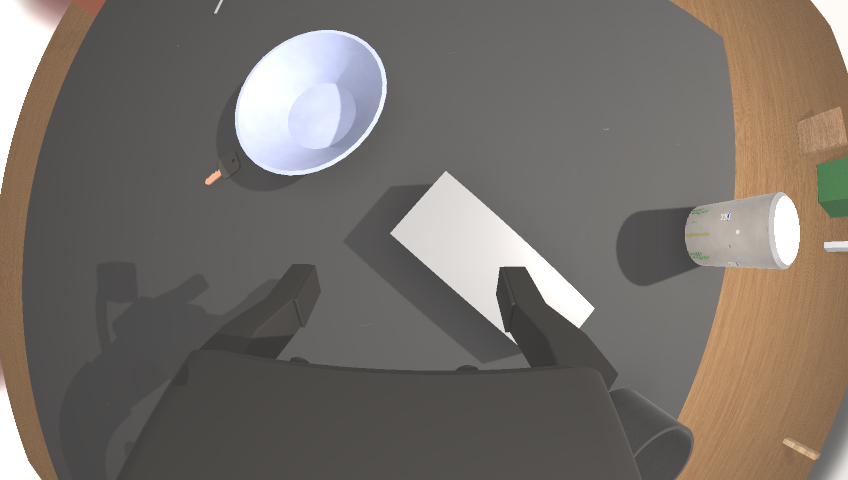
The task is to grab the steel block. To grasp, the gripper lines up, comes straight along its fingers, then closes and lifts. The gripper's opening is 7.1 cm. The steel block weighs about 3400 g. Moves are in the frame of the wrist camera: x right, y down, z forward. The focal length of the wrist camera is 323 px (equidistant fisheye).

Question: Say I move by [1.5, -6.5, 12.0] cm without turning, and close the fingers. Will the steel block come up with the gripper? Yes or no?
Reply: No

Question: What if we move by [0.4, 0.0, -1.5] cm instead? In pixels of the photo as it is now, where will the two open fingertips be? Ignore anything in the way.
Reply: [314, 283] and [517, 285]

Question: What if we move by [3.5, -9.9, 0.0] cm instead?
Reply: [407, 49] and [563, 59]

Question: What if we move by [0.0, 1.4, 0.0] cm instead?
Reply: [319, 312] and [496, 315]

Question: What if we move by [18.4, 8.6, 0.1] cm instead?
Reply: [672, 418] and [741, 391]

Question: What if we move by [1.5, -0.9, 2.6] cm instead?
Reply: [364, 254] and [515, 255]

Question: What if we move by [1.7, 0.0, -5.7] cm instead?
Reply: [310, 309] and [618, 307]

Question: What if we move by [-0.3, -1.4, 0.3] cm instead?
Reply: [314, 243] and [489, 245]

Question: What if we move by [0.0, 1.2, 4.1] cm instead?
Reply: [343, 291] and [479, 293]
